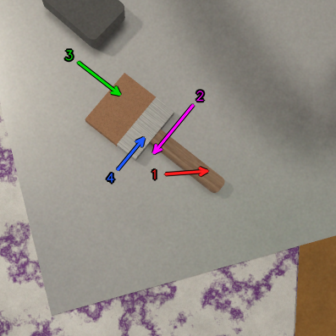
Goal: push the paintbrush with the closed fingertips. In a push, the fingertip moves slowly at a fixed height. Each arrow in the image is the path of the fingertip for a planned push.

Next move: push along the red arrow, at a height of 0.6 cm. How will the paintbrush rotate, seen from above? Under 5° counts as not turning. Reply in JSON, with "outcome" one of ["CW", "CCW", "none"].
{"outcome": "CCW"}
